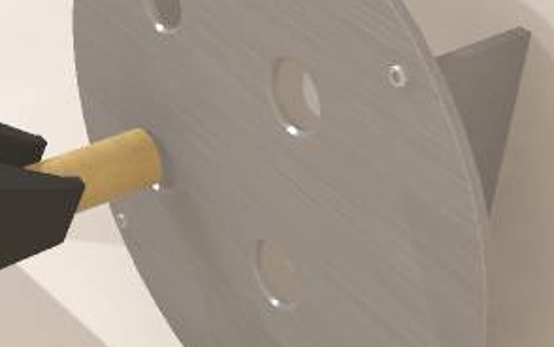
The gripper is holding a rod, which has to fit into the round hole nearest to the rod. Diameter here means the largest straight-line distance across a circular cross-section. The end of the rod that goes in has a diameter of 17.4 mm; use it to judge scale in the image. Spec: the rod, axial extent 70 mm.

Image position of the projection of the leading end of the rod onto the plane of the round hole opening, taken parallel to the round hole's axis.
(156, 152)
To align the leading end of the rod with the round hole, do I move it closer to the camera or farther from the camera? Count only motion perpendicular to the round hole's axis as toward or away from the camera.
Farther
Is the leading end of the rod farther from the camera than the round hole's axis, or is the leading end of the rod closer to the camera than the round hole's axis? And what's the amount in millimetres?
3 mm closer
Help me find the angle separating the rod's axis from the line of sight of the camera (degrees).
65
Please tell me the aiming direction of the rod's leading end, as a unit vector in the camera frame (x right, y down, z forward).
[0.89, -0.27, 0.36]
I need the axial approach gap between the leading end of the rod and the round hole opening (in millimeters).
4
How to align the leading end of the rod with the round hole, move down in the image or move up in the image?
Down
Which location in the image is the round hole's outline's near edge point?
(168, 158)
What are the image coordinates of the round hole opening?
(155, 162)
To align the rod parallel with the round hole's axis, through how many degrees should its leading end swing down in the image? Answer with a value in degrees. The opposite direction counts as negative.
0
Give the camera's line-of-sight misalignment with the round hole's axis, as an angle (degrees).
63
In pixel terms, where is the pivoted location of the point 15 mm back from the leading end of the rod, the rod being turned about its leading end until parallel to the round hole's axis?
(102, 172)
